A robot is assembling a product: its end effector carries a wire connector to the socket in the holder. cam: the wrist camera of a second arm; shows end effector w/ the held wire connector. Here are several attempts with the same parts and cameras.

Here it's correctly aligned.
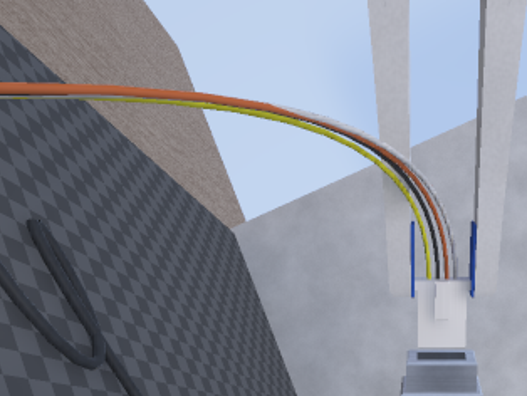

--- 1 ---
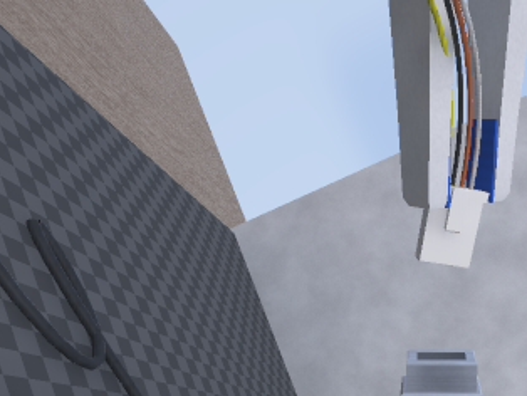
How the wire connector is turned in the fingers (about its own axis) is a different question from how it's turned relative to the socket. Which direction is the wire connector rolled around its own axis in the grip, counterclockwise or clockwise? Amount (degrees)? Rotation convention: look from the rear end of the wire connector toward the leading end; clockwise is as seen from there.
clockwise, 28 deg

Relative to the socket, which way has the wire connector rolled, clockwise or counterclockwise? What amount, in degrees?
counterclockwise, 14 deg

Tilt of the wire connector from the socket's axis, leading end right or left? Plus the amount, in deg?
left, 11 deg

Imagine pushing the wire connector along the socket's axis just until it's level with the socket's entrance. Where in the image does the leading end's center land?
(440, 362)

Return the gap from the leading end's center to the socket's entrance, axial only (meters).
0.0226 m

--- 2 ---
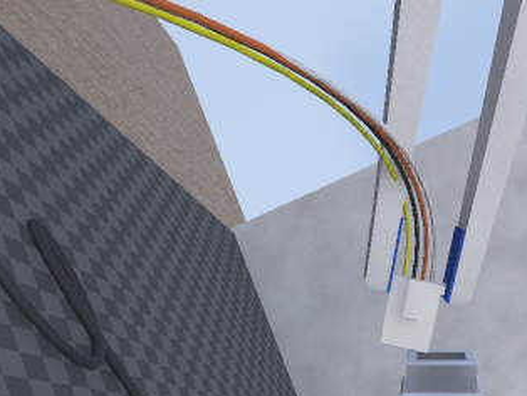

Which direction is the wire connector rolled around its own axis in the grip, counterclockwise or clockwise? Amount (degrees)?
clockwise, 10 deg

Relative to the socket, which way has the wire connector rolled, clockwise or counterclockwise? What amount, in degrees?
clockwise, 1 deg

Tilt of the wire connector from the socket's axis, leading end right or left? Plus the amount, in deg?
left, 12 deg

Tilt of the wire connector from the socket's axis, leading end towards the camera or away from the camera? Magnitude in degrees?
towards, 2 deg

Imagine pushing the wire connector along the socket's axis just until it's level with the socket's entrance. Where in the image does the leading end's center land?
(404, 360)

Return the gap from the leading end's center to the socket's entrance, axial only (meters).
0.0035 m

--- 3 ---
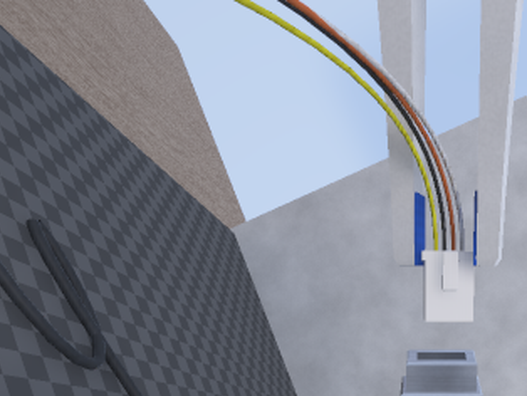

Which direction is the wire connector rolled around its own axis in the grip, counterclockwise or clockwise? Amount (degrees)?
counterclockwise, 17 deg

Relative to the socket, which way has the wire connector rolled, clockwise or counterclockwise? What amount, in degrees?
counterclockwise, 4 deg

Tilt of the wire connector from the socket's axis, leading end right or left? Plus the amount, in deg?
0 deg

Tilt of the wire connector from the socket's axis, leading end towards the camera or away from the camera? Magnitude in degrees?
towards, 11 deg

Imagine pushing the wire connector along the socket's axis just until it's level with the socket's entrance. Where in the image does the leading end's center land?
(447, 355)

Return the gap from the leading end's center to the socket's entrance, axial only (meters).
0.0085 m
